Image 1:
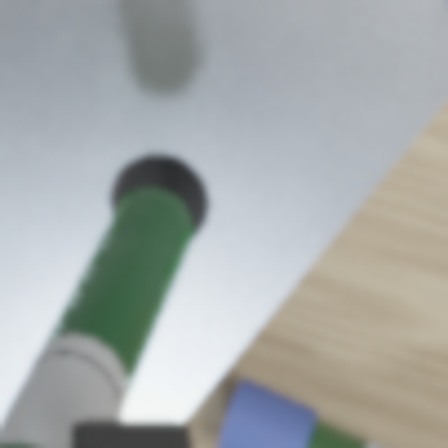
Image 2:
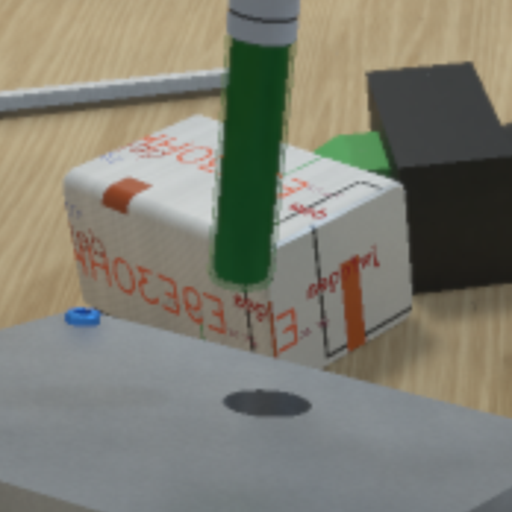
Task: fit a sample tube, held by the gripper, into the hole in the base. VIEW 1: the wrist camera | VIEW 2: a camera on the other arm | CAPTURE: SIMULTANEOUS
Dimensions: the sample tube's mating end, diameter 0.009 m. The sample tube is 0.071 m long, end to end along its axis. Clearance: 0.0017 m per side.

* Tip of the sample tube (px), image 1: [155, 223]
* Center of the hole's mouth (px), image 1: [159, 202]
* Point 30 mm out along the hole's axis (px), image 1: [152, 315]
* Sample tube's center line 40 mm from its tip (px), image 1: [64, 414]
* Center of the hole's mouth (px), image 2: [267, 403]
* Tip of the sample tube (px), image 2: [240, 279]
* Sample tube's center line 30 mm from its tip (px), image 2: [258, 70]
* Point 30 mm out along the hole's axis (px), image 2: [279, 194]
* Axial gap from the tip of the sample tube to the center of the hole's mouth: 17.8 mm
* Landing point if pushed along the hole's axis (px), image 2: [233, 402]
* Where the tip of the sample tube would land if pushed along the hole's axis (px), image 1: [159, 165]

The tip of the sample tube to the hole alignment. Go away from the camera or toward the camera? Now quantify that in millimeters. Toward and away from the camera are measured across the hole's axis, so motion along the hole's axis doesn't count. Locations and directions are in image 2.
Away, 0.3 mm

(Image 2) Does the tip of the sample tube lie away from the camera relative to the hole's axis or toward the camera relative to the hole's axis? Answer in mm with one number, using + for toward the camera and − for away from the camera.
0.3

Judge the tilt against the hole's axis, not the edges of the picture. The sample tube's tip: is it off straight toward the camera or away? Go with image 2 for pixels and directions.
Away, by 10°.

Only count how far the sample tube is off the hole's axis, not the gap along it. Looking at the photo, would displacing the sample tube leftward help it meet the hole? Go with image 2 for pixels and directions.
No

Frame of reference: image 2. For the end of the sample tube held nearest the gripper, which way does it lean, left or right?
right

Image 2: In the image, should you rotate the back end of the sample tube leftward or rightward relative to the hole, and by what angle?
Leftward, 2°
